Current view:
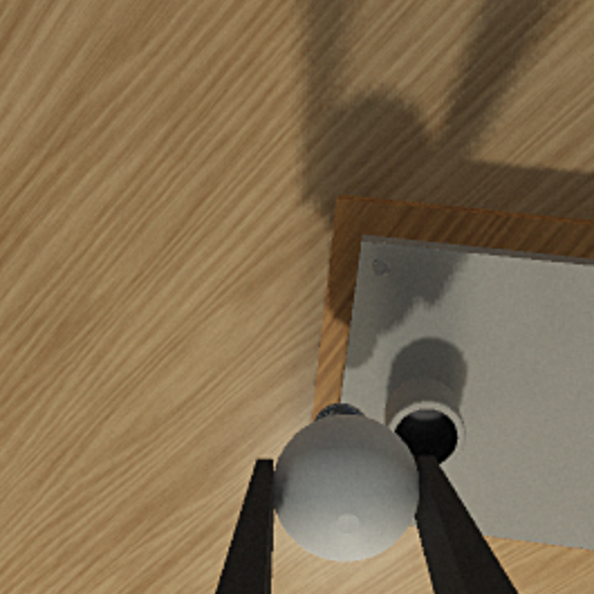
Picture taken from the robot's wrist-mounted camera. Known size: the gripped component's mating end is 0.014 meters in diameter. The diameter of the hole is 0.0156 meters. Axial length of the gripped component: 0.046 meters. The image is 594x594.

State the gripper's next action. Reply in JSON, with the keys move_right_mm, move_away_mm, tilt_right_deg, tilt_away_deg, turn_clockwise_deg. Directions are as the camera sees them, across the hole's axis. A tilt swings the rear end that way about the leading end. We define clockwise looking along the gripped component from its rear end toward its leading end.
{"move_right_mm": 20.2, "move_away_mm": 5.8, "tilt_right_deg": -4, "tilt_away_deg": -1, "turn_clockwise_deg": 0}
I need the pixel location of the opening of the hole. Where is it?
(425, 438)
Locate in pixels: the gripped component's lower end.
(340, 429)
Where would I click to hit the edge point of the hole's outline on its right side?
(457, 437)
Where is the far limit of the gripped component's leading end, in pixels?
(341, 455)
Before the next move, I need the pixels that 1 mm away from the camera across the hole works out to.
3.8
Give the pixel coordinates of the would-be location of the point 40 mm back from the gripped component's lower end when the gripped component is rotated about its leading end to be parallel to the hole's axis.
(330, 507)
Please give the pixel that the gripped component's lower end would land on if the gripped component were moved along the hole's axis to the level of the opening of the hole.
(341, 420)
